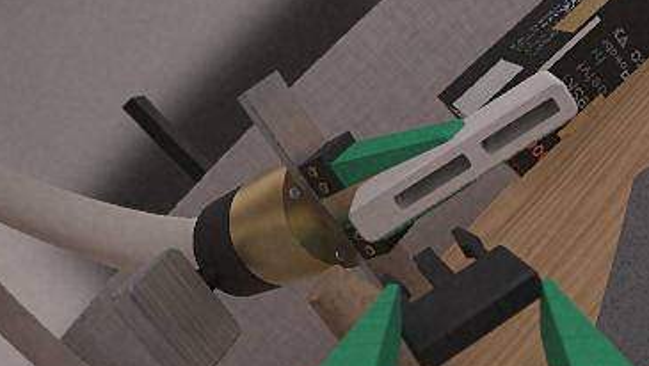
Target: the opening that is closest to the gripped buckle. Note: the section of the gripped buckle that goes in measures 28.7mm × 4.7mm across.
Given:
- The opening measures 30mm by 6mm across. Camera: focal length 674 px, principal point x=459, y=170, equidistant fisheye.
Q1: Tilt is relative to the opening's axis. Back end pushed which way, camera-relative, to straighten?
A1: Away from the camera.

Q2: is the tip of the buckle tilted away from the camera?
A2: yes

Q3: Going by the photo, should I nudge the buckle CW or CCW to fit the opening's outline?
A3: Nudge it 5° CCW.

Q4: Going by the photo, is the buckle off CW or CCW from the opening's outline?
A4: It's off 5° CW.

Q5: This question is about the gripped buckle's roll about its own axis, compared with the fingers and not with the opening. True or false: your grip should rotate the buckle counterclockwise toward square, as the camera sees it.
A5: False

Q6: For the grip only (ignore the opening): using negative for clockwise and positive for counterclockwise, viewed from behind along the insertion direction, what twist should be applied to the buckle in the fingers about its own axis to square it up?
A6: -27°

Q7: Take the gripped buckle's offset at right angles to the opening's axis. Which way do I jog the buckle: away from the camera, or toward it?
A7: toward

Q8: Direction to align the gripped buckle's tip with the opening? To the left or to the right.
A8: Right

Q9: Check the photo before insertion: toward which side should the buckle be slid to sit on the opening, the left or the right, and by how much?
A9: The right, 2.4 mm

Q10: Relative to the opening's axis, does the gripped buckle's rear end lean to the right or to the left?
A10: Right
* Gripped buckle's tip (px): x=423, y=258
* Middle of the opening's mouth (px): x=432, y=182
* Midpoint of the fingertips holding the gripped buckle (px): x=470, y=308
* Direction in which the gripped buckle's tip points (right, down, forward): [-0.33, -0.20, 0.92]
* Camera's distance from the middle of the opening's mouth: 23.6 cm
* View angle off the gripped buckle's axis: 25°
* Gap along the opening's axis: 55.5 mm
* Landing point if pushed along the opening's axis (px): x=425, y=195
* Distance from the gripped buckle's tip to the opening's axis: 5.6 mm
